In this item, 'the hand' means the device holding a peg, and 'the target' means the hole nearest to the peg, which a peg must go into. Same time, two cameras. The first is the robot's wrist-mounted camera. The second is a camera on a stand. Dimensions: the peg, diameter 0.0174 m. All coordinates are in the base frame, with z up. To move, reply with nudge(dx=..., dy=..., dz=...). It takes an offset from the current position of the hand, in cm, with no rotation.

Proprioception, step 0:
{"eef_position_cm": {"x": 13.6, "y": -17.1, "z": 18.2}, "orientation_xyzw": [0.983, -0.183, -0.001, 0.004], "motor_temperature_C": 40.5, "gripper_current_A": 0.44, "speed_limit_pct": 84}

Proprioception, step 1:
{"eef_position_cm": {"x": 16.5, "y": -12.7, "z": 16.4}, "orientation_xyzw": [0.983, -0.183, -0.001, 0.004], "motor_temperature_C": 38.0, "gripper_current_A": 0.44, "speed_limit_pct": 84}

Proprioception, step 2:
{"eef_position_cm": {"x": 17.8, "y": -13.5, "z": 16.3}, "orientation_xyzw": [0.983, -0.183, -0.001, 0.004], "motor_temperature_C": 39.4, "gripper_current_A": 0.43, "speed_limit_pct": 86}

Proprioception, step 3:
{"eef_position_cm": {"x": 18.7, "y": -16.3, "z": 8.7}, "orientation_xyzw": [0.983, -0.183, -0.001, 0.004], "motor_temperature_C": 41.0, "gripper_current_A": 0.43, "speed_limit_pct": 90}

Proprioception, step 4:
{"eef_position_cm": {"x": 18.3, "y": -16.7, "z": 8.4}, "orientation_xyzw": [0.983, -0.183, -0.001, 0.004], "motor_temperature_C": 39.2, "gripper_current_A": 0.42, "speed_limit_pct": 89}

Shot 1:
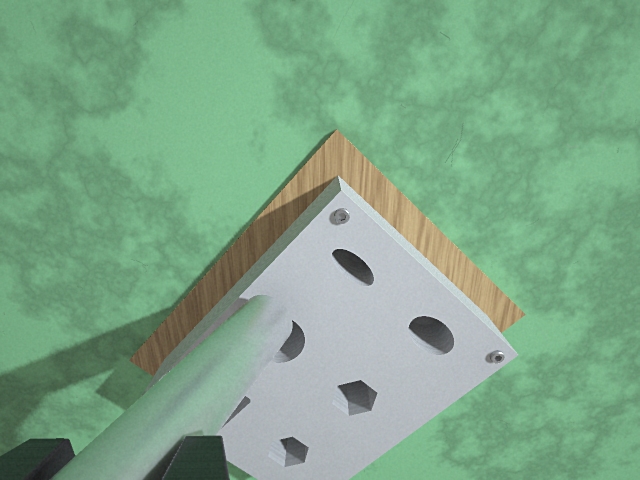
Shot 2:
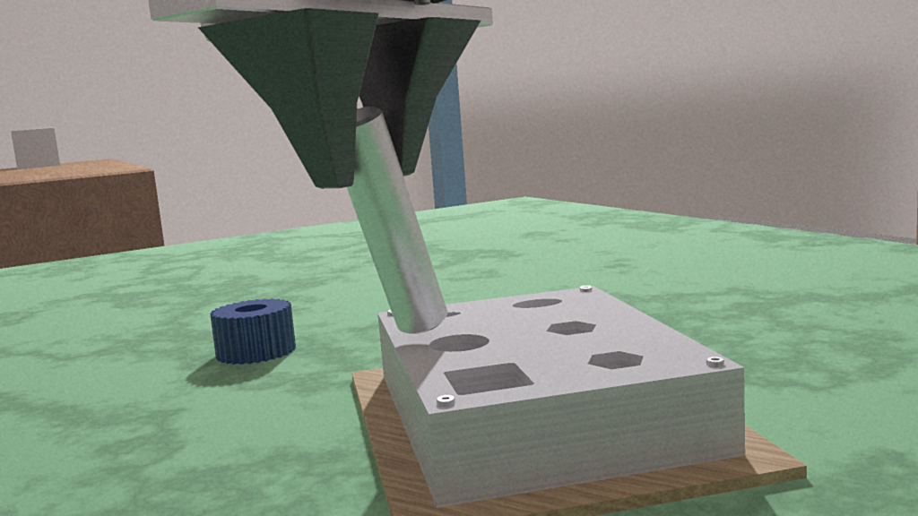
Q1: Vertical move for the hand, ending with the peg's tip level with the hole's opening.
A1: nudge(dx=0.0, dy=0.0, dz=-0.6)
